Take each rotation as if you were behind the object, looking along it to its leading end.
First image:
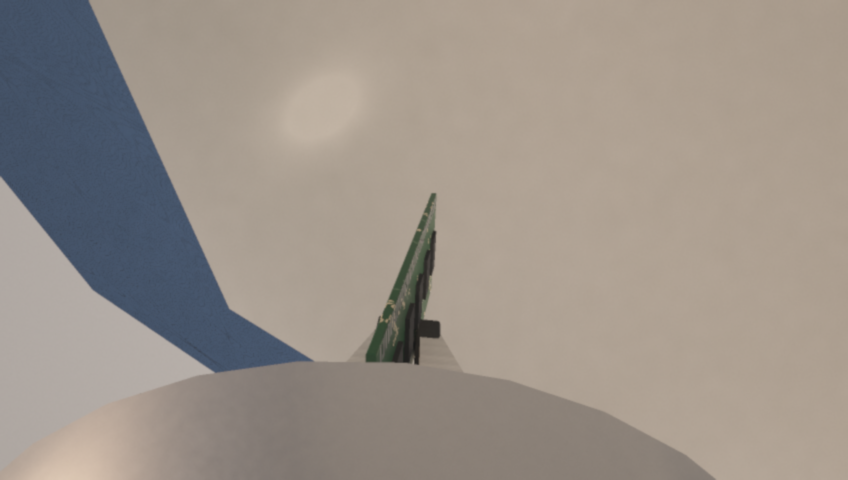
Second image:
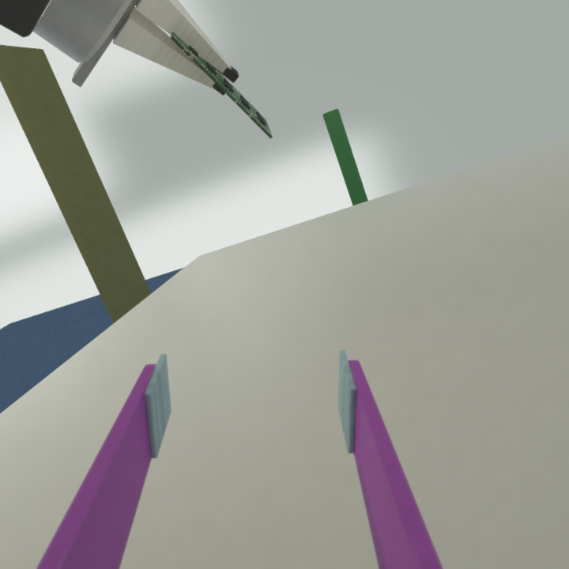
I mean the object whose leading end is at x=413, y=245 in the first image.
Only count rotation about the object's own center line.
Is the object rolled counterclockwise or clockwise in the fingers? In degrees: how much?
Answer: 6.3° counterclockwise
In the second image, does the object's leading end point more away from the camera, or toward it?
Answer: Toward
